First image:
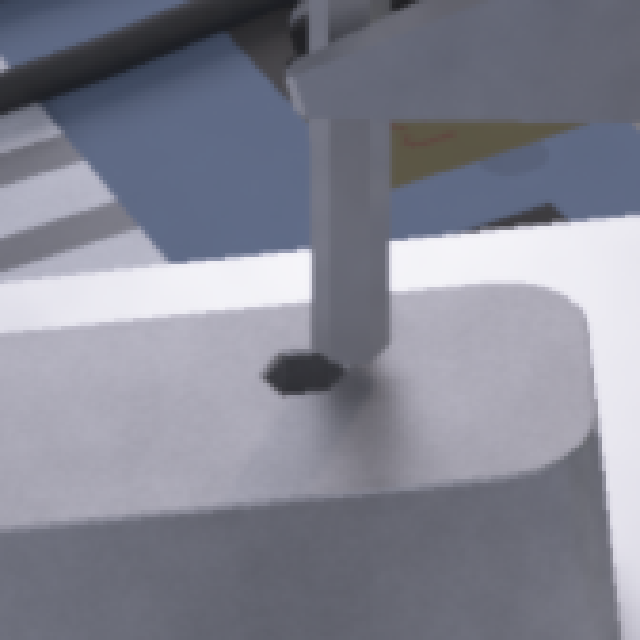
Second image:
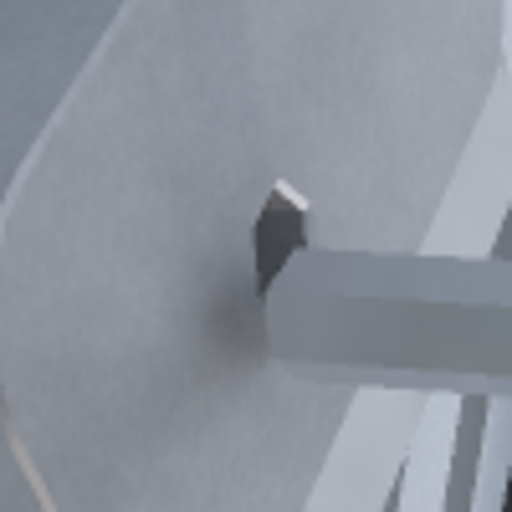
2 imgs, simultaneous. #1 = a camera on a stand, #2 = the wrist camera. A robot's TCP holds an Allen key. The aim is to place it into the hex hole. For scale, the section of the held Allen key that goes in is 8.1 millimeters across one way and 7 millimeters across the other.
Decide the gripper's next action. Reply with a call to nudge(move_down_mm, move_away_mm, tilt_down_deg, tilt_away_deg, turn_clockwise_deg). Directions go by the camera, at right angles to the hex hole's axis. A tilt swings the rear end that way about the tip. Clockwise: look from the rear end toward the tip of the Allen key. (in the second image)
nudge(-3.5, 3.5, -4, 4, -2)
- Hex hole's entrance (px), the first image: [304, 370]
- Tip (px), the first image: [351, 348]
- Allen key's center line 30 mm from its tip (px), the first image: [349, 91]
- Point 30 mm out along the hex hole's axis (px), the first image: [271, 117]
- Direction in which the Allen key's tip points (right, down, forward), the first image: [0.00, 0.89, 0.46]
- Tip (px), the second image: [290, 314]
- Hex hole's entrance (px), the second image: [287, 255]
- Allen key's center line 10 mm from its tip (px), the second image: [442, 324]
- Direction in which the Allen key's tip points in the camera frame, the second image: [-0.95, -0.06, 0.31]
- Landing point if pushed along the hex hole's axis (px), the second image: [262, 314]
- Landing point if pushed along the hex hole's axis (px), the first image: [352, 363]
